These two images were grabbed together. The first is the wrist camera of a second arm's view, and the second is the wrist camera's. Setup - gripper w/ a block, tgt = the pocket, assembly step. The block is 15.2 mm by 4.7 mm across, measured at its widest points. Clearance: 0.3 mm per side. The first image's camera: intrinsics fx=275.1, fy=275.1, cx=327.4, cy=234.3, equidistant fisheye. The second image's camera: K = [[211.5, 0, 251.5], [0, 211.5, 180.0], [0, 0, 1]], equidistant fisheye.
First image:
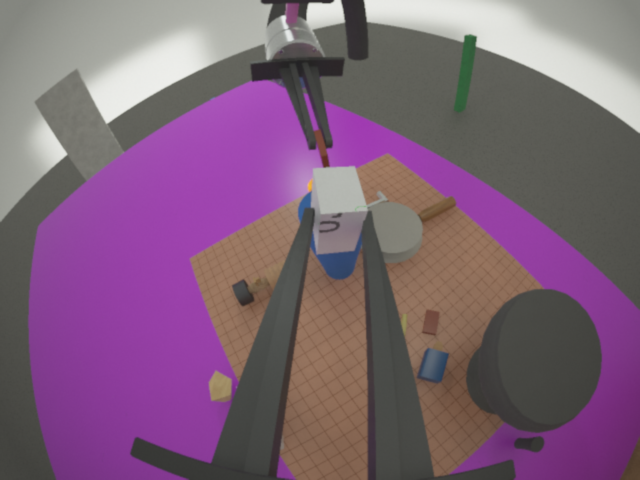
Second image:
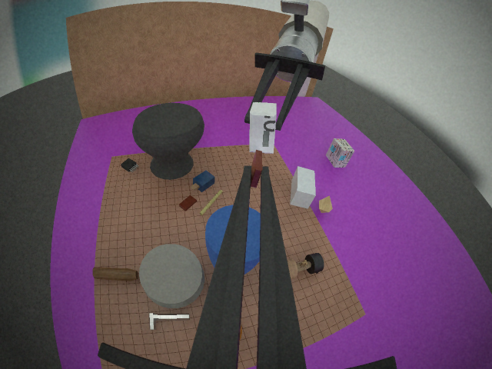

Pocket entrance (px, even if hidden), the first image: [323, 193]
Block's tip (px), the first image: [325, 163]
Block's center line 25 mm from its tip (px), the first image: [318, 138]
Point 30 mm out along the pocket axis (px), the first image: [317, 159]
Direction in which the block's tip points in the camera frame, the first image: [0.21, 0.86, -0.46]
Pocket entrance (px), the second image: [265, 138]
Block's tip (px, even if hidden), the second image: [256, 158]
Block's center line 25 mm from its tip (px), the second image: [255, 177]
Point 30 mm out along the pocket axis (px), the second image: [264, 156]
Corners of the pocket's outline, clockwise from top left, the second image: [263, 130], [269, 130], [268, 147], [262, 146]
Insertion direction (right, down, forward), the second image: [0.10, -0.61, 0.78]
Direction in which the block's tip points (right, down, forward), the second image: [0.04, -0.58, 0.81]
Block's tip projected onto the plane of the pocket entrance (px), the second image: [259, 141]
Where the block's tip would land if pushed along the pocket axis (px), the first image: [332, 196]
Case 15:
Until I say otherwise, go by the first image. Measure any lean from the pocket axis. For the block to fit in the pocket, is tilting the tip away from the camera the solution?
No
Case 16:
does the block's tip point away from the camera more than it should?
yes
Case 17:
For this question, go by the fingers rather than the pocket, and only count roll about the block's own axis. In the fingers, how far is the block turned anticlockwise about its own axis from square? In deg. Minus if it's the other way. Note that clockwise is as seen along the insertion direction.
-12.4
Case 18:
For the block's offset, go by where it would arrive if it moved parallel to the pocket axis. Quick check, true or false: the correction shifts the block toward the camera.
True
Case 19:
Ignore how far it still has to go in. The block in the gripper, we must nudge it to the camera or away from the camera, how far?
To the camera, 4.0 mm.
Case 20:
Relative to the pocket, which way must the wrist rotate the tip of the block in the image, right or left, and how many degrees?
Left, 2.8 degrees
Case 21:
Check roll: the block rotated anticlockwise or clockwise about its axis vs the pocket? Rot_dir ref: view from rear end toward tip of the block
Clockwise
